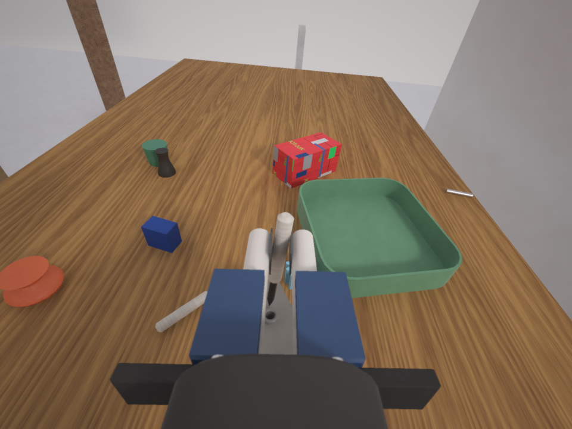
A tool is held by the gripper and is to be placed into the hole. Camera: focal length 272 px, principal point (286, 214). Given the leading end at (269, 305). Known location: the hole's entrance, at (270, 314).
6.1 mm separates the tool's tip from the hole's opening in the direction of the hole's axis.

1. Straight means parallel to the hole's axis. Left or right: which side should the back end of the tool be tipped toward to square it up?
Left
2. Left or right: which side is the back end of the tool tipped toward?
Right
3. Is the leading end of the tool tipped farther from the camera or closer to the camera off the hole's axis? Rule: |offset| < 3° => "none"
none
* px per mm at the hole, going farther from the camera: 1.3
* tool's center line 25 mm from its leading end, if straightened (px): (269, 281)
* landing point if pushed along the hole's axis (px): (269, 310)
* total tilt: 7°
